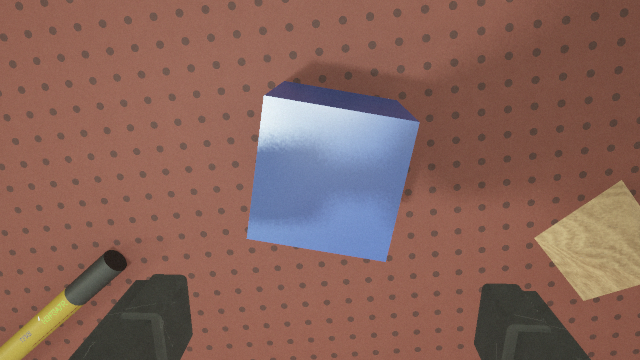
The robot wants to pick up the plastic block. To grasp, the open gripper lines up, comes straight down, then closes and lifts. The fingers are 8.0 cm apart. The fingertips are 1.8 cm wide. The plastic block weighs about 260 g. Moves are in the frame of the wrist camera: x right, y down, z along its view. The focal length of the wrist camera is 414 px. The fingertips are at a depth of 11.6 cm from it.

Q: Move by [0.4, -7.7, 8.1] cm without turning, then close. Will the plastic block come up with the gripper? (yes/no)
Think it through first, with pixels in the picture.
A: Open fingertips: [252, 92] and [420, 94]
Their height above the table: 3.7 cm
Way in: clear.
The fingers overlap it by 3.1 cm from their tips.
Width at the pads: 6.4 cm
Once gripped, the pads press on it head-on.
Weight: about 260 g
Center of mass: [329, 162], 3.2 cm horizontally from the middle of where it's gripped
The pads can hold that.
Answer: yes
